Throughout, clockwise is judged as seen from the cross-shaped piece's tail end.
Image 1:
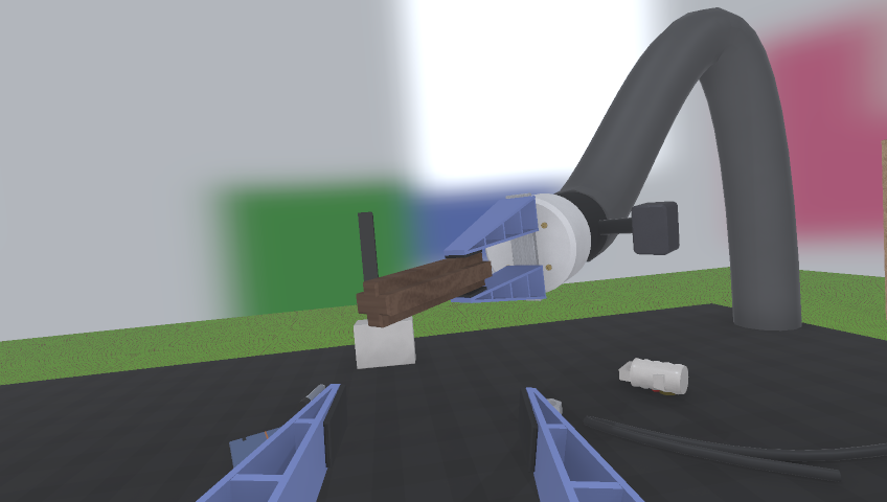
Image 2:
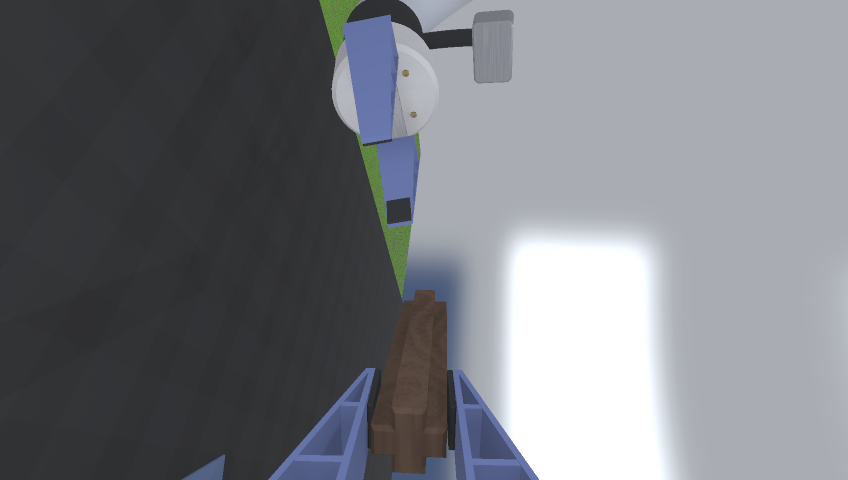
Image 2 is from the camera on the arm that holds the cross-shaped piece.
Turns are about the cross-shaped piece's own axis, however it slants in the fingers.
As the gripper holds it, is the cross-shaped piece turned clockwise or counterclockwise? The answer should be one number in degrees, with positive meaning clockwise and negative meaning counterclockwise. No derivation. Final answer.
0.0
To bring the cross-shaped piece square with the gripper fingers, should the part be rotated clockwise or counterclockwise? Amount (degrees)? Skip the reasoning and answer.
0.0 deg
